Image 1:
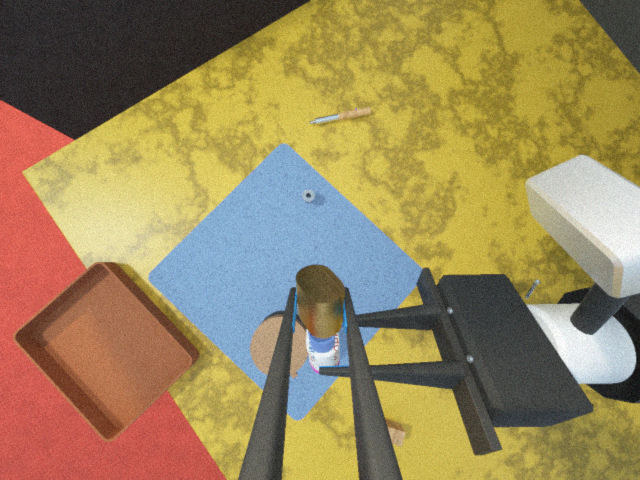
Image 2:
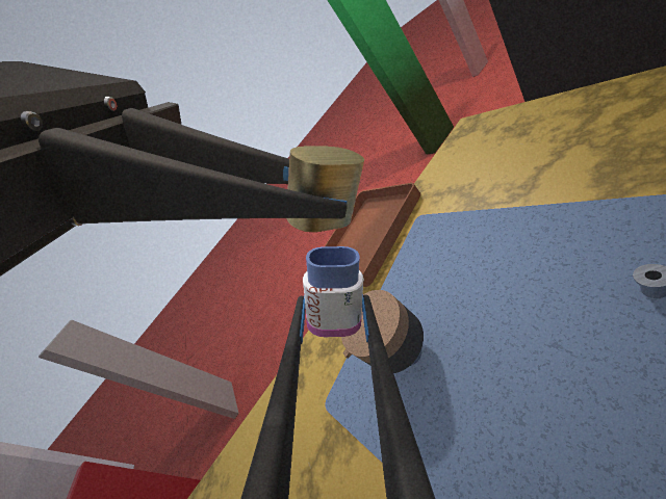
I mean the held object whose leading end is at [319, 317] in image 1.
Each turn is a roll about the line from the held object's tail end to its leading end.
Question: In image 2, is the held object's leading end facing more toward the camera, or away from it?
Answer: Away

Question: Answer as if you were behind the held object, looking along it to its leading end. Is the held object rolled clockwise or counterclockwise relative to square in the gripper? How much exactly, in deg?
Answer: Counterclockwise, 30 degrees

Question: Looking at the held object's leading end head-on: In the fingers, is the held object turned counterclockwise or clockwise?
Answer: Clockwise

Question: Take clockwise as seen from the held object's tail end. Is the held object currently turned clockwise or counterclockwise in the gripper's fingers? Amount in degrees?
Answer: Counterclockwise, 30 degrees

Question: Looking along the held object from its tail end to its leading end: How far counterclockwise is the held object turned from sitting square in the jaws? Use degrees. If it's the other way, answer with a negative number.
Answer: 30
